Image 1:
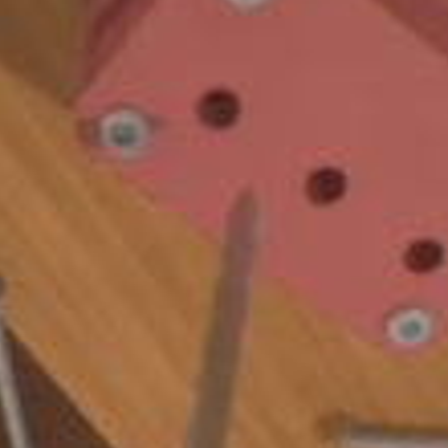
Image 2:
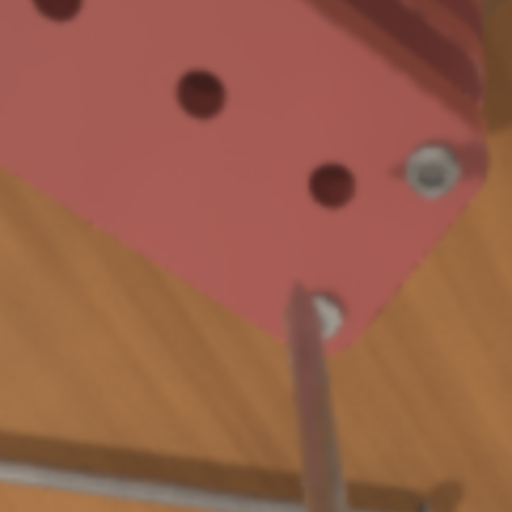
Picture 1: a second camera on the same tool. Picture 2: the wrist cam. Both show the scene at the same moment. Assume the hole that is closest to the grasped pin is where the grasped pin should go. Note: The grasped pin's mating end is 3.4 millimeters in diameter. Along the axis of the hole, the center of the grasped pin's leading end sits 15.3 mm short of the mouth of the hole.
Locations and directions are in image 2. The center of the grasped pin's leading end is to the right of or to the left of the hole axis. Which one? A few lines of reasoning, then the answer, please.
Tip at [297, 281], hole at [332, 185]
Gap along the axis ≈ 15.3 mm
Pushed straight in, it lands at [305, 193]
Its miss has a component of 26.6 px left
Scale that way ≈ 10.09 px/mm
Offset = 26.6 / 10.09 = 2.6 mm
Answer: Left
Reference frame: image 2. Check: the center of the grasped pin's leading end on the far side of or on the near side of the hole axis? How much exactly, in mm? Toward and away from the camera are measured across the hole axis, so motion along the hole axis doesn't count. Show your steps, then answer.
Image 2: tip at [297, 281], hole at [332, 185]
Image 1: tip at [249, 187], hole at [218, 109]
Let g be the gap along the axis, d the offset away from image 2's camera, and s the offset to the right in image 2
s ≈ -2.6 mm
In image 2 it looks 8.5 mm out along the axis: 0.49 g + 0.87 d + 0.01 s = 8.5
In image 1 it looks 7.3 mm out along the axis: 0.51 g - 0.85 d - 0.16 s = 7.3
Solving: g = 15.4 mm, d = 1.1 mm
Answer: 1.1 mm to the far side
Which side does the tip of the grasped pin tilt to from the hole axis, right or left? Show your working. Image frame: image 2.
Tip at [297, 281]
20 mm back along its center line: [315, 421]
If it were straight, that would be at [285, 414]
The difference has a component of 30.5 px right
At about 11.64 px/mm, that's 30.5 / 11.64 = 2.6 mm
Its tail end leans asin(2.6 / 20) = 7° that way, so its tip points left
Answer: Left
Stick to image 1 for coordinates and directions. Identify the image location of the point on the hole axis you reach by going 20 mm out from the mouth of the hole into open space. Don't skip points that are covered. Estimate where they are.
[222, 223]
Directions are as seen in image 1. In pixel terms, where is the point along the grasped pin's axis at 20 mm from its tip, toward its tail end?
[229, 307]
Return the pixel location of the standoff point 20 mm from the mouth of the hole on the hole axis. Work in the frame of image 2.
[324, 302]
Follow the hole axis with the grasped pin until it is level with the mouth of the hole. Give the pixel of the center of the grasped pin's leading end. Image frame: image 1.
[245, 102]
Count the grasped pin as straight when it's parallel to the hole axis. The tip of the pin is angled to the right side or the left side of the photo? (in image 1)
It is angled to the right side.
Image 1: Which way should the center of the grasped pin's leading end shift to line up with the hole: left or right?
Left
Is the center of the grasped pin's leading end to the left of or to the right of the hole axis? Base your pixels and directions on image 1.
Right
